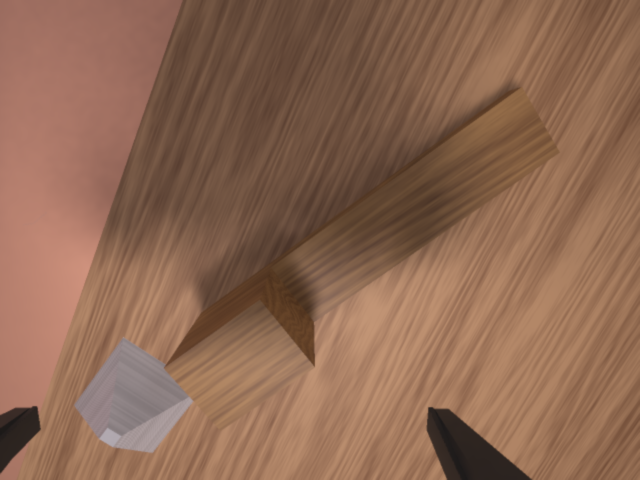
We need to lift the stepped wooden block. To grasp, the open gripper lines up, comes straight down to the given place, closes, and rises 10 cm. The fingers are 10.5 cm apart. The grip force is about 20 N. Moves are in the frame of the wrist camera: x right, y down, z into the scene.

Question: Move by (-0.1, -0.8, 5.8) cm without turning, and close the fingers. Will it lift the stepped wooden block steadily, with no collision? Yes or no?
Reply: Yes
